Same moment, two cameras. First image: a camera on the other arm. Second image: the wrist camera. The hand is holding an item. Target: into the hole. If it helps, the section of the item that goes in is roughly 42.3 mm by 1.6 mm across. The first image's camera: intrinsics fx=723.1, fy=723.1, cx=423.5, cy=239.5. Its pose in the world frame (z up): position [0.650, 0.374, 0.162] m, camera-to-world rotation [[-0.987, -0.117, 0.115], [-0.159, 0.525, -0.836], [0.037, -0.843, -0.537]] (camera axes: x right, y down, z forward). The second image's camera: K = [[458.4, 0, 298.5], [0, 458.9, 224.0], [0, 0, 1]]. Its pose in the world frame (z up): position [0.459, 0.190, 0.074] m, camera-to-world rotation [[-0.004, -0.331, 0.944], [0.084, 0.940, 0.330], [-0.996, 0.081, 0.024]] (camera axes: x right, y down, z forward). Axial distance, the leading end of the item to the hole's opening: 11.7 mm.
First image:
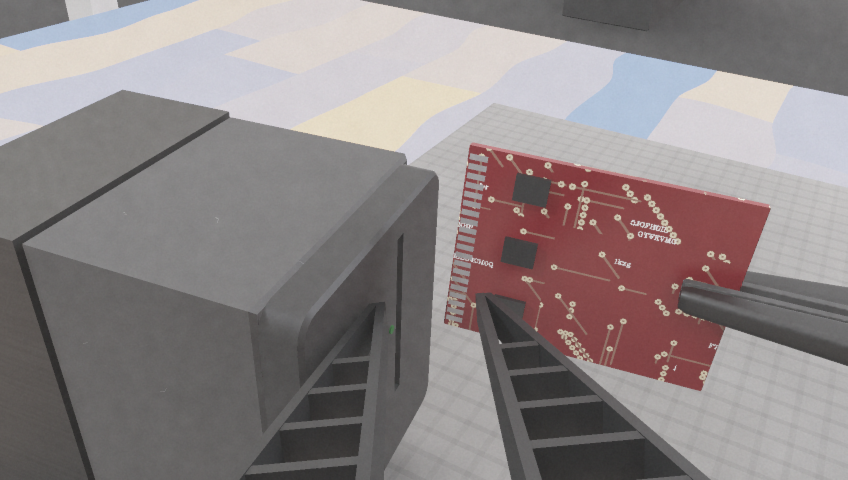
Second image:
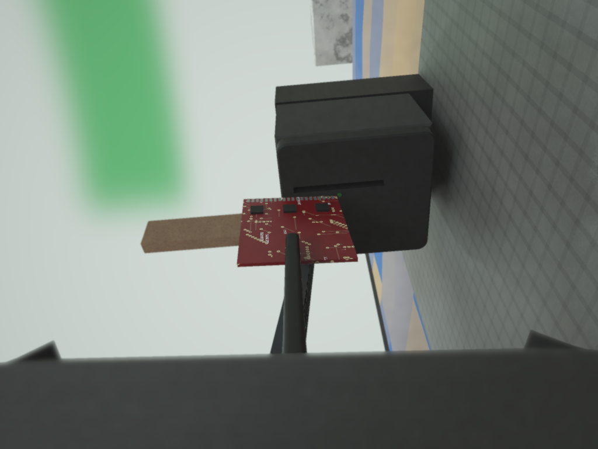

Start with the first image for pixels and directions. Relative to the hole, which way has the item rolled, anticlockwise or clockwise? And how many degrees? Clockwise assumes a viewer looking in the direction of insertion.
4° clockwise

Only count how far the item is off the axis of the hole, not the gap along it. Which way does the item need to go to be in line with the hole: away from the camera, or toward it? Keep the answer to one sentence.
It needs to go away from the camera.

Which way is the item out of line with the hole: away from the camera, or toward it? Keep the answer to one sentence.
It is out of line toward the camera.

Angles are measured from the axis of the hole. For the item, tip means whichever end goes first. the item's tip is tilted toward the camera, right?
yes

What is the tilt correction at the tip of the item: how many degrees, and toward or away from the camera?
5° away from the camera

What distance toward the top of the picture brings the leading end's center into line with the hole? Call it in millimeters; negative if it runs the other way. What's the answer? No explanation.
-19.8
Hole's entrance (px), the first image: (398, 318)
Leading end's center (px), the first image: (456, 238)
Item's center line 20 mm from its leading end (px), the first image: (551, 261)
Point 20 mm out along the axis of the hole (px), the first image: (482, 341)
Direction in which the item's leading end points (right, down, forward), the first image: [-0.95, -0.23, 0.20]
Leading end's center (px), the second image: (290, 198)
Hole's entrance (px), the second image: (339, 186)
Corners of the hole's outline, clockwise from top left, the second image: (293, 187), (385, 179), (385, 185), (293, 193)
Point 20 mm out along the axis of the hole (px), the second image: (343, 207)
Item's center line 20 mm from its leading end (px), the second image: (292, 218)
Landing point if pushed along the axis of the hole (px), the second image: (290, 186)
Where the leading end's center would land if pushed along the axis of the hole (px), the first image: (404, 225)

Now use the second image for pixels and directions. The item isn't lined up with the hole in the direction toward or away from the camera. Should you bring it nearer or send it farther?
Farther

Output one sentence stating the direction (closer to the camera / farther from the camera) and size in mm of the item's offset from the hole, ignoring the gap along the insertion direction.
The item is 2.8 mm closer to the camera.
